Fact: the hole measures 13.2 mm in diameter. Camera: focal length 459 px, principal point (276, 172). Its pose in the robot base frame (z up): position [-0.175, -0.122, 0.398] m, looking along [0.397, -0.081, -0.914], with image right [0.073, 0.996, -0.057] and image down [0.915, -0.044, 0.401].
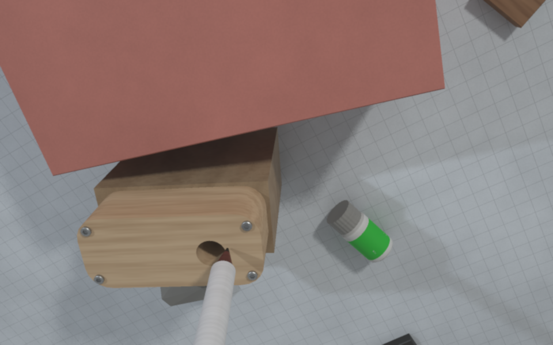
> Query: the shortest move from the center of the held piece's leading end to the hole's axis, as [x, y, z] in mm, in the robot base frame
[3.1, -7.9, 0.0]
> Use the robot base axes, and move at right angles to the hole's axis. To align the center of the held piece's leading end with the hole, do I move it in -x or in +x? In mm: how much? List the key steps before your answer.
Move right ≈ -6.2 mm, along [0.36, 0.93, 0.00]
Move away from the camera ≈ 5.7 mm, along [0.93, -0.36, 0.00]
x: -6.2 × 0.36 + 5.7 × 0.93 = 3.1 mm
Final answer: 3.1 mm +x
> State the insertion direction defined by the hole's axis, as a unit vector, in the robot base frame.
[0.00, 0.00, -1.00]
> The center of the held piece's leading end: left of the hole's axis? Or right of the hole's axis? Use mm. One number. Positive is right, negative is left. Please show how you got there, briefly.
Leading end at (227, 248), hole at (211, 253)
Gap along the axis ≈ 1.2 mm
Pushed straight in, it lands at (227, 247)
Its miss has a component of 14.2 px right
Scale that way ≈ 2.29 px/mm
Offset = 14.2 / 2.29 = 6.2 mm
Final answer: +6.2
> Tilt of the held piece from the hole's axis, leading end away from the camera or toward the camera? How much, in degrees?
2 degrees away
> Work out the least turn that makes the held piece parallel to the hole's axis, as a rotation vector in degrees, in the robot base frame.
[3, 1, 0]
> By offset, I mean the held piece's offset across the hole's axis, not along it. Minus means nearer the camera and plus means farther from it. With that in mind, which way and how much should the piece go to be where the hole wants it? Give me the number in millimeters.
+5.7 mm
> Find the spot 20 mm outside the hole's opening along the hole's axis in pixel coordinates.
(201, 281)
